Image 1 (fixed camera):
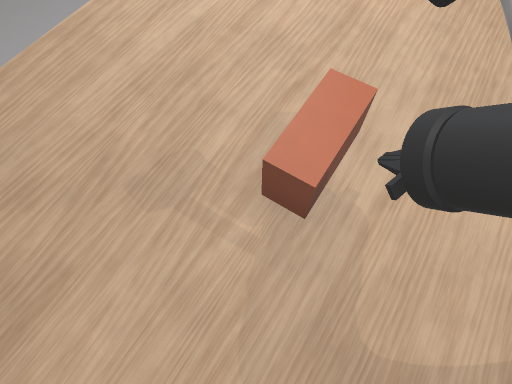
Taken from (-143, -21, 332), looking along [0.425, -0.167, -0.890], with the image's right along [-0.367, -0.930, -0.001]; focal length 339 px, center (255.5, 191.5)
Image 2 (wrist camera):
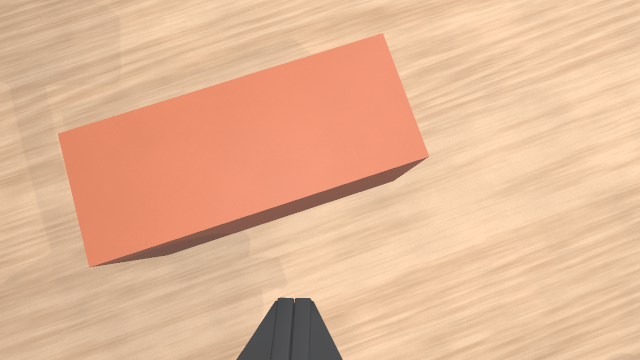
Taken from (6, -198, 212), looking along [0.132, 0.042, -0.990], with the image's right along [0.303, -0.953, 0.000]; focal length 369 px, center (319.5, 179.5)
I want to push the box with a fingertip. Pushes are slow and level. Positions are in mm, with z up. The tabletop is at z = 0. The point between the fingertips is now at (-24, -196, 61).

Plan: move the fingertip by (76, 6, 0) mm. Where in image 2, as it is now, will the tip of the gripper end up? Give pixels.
(336, 121)

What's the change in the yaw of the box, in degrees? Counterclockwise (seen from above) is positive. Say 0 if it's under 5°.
23

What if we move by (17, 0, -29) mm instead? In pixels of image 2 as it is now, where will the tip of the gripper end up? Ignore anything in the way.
(309, 257)

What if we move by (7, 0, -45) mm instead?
(304, 273)

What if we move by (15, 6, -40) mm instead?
(298, 254)

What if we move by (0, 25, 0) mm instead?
(235, 283)

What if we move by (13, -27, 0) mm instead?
(369, 293)

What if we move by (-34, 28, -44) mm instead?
(227, 334)

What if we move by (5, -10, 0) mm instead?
(322, 299)
